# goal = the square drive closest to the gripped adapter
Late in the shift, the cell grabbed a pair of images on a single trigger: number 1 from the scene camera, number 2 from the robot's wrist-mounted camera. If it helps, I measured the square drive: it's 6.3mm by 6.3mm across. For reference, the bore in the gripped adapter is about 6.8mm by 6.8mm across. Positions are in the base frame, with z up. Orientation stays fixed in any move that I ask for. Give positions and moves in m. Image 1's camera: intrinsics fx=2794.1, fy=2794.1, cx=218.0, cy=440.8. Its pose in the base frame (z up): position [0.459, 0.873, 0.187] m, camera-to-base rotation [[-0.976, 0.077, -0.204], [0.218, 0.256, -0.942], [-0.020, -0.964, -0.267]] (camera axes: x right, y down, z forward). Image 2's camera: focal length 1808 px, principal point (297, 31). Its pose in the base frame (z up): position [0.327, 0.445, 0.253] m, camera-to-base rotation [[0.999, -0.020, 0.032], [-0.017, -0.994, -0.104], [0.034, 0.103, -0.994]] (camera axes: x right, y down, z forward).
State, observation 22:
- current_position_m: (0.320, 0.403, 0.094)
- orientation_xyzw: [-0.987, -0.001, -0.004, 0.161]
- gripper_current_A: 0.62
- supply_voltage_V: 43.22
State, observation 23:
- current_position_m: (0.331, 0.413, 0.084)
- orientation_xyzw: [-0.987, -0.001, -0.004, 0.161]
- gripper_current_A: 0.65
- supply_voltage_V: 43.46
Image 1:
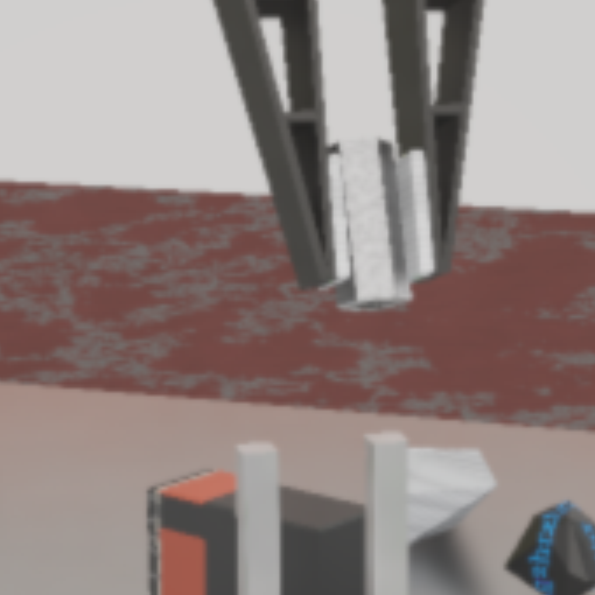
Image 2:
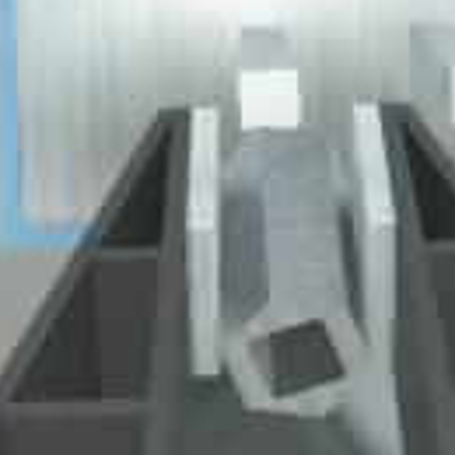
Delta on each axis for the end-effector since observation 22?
(0.011, 0.010, -0.010)
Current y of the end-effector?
0.413 m
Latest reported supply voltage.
43.46 V
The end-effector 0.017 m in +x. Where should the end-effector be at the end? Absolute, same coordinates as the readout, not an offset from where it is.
(0.348, 0.413, 0.084)
